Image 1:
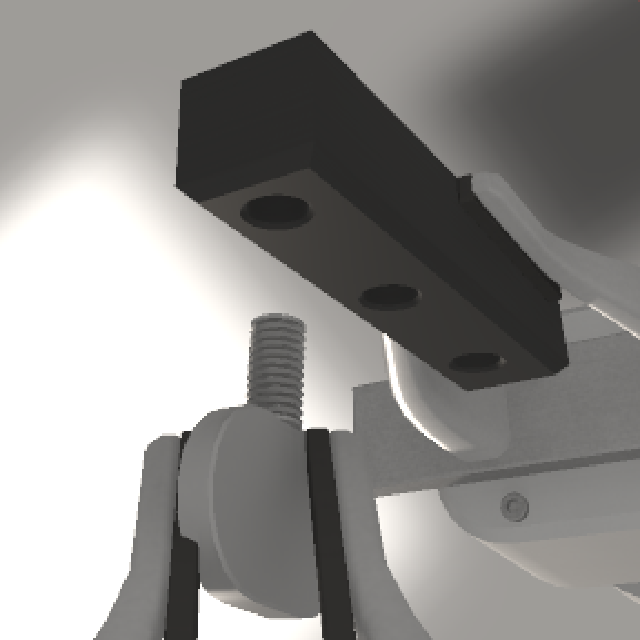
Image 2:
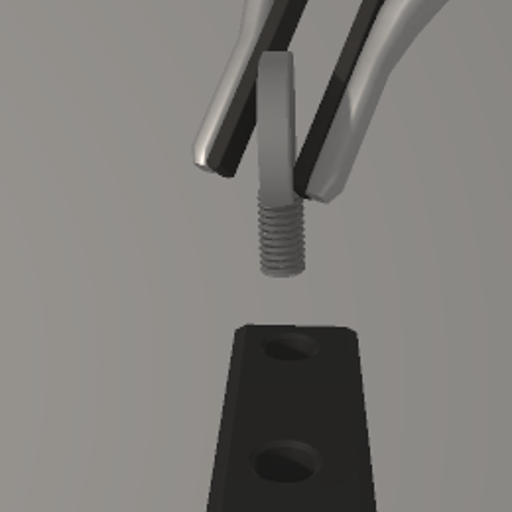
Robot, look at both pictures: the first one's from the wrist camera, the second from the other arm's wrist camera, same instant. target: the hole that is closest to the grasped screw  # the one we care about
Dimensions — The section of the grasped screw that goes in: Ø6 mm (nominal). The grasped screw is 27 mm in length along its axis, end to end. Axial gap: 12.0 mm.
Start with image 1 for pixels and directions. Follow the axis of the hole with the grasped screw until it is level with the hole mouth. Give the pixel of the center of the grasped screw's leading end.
[277, 222]

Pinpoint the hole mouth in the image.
[277, 212]

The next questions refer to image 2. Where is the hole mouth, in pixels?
[289, 346]

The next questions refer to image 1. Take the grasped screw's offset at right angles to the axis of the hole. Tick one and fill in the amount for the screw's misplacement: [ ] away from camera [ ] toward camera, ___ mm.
Away from camera, 2.1 mm

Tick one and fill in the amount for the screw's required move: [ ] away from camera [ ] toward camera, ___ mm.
Toward camera, 2.1 mm

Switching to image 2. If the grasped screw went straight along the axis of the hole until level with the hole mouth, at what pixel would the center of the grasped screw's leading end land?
[281, 352]

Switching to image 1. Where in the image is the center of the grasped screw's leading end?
[278, 323]

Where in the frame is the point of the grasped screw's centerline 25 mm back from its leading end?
[264, 581]

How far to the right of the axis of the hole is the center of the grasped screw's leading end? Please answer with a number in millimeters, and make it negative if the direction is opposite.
+0.1

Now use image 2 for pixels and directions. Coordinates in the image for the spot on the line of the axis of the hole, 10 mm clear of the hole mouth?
[290, 278]

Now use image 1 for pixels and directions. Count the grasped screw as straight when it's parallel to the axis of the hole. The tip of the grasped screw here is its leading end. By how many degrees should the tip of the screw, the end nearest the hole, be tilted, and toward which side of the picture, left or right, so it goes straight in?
3° to the left

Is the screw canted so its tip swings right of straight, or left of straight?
Right

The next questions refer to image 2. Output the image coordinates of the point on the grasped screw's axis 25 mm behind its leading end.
[276, 75]

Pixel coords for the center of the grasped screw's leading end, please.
[282, 270]

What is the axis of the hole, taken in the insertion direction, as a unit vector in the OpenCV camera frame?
[-0.03, 0.92, 0.38]
